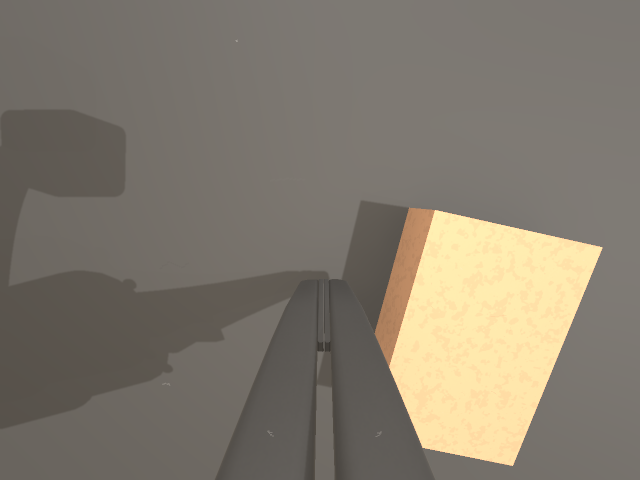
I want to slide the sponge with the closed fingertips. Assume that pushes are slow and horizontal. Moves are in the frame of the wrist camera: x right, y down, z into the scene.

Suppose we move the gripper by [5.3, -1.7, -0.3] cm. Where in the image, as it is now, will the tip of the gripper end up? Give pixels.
[447, 243]

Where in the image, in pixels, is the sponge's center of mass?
[458, 330]

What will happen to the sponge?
It slides, and turns clockwise by about 30° (seen from above).
